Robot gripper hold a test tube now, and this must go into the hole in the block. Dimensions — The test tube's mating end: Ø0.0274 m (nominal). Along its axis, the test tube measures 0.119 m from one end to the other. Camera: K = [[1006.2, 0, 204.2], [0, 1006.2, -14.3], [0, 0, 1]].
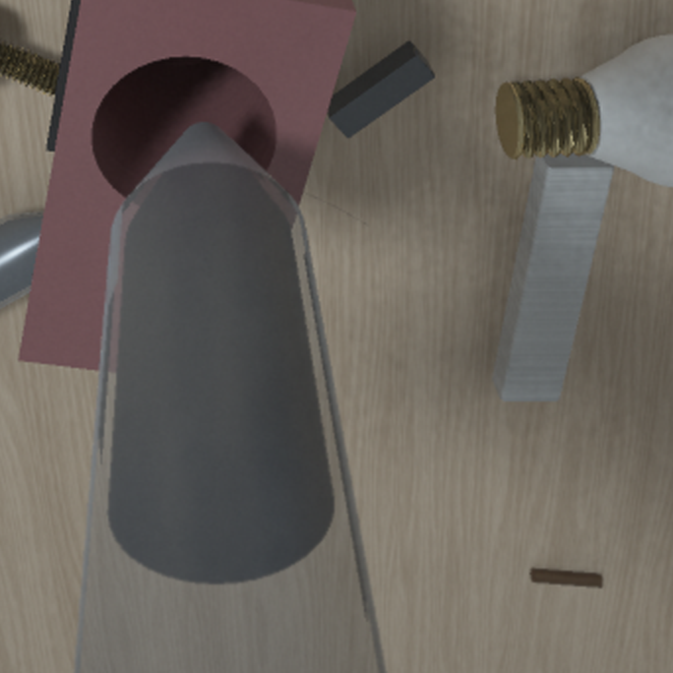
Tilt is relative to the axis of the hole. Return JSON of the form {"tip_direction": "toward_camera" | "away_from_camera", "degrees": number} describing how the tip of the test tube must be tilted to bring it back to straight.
{"tip_direction": "away_from_camera", "degrees": 2}
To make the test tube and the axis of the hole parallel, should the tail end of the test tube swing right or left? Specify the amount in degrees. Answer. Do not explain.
1 degree right
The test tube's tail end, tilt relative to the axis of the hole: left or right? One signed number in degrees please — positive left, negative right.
+1
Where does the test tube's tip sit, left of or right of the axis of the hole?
right
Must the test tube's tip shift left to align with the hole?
yes
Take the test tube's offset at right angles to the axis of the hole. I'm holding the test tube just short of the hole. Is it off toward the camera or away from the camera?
It's off toward the camera.
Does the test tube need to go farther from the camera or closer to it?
Farther from the camera, by 1.0 mm.
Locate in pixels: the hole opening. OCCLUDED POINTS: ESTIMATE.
[184, 138]
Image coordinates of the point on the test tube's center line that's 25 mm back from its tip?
[208, 244]
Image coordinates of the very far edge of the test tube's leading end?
[204, 157]
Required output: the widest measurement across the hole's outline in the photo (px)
185
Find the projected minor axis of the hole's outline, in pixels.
157
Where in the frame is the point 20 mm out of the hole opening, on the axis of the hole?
[187, 213]
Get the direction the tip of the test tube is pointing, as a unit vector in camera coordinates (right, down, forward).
[-0.03, -0.44, 0.90]
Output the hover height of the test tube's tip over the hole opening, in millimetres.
2.2
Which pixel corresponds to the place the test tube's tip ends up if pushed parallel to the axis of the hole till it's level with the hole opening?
[203, 132]
